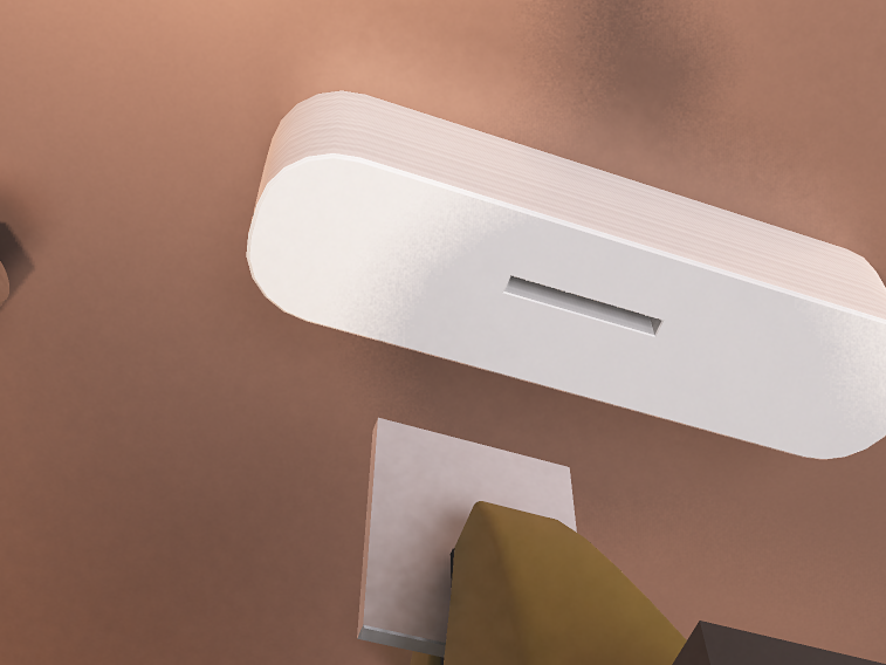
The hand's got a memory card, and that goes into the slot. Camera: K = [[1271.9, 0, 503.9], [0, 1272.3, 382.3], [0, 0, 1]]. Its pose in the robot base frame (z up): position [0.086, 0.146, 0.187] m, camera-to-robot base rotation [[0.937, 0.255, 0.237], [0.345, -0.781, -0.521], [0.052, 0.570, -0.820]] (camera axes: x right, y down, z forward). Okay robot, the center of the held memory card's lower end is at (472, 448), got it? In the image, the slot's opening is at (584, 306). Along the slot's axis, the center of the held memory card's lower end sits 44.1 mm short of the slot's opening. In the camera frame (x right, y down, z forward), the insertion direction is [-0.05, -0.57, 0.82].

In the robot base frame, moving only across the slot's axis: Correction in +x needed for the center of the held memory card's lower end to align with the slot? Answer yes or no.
Yes
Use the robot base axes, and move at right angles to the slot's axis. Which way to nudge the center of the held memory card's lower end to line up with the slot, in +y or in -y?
-y
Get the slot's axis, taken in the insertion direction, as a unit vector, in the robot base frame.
[0.00, 0.00, -1.00]
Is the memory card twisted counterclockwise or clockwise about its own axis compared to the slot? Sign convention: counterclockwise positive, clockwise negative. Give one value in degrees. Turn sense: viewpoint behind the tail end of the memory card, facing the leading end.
0
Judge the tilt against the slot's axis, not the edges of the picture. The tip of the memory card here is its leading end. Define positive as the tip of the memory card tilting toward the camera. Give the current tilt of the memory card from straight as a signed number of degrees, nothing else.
3
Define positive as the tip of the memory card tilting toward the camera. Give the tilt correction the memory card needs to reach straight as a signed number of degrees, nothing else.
-3
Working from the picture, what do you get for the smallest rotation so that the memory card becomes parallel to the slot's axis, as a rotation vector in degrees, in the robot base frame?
[-3, 0, 0]
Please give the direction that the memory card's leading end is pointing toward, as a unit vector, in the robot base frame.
[0.00, 0.05, -1.00]
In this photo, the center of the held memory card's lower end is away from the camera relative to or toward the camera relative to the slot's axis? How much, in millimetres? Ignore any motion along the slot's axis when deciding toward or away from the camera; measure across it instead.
Toward, 9.9 mm
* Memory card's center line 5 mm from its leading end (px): (473, 476)
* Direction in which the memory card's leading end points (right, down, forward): [-0.03, -0.61, 0.79]
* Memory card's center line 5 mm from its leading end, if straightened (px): (473, 474)
